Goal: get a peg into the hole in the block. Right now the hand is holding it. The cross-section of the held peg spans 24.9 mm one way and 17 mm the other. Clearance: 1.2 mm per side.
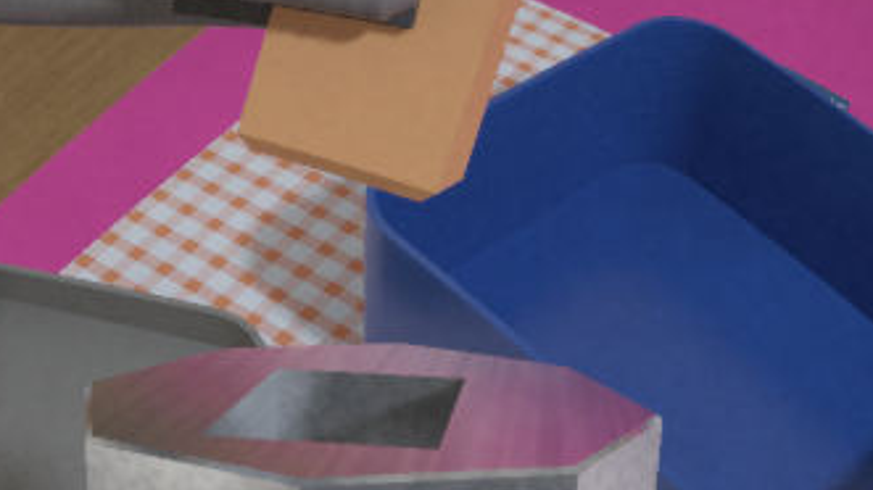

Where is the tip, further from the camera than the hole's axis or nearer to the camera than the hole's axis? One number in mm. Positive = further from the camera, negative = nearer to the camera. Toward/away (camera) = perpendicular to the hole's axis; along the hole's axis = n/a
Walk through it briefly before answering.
Tip at (357, 169), hole at (347, 403)
Gap along the axis ≈ 21.1 mm
Pushed straight in, it lands at (354, 392)
Its miss has a component of 10.5 px further from the camera
Scale that way ≈ 2.44 px/mm
Offset = 10.5 / 2.44 = 4.3 mm
Answer: +4.3

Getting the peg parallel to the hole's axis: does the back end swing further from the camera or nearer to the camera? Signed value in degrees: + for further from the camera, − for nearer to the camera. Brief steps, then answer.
If it were straight, the peg would be seen about 88° from end-on
It's seen about 85° from end-on
Its back end leans 88 - 85 = 3° nearer to the camera, so its tip points further from the camera
Answer: +3

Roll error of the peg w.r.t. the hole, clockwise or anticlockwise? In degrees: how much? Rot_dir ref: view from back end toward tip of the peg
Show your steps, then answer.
Across its tip, its midline runs from (282, 146) to (434, 193)
Matched to the hole, that would run from (282, 146) to (434, 193)
So it's rolled about 0°
Answer: 0°

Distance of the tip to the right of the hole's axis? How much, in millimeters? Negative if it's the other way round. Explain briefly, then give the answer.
Tip at (357, 169), hole at (347, 403)
Gap along the axis ≈ 21.1 mm
Pushed straight in, it lands at (354, 392)
Its miss has a component of 6.7 px to the right
Scale that way ≈ 10.8 px/mm
Offset = 6.7 / 10.8 = 0.6 mm
Answer: +0.6

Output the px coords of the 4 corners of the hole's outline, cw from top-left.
(199, 435), (278, 368), (465, 378), (438, 450)

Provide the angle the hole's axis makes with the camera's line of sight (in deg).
77°

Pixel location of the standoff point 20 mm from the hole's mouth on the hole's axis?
(350, 182)
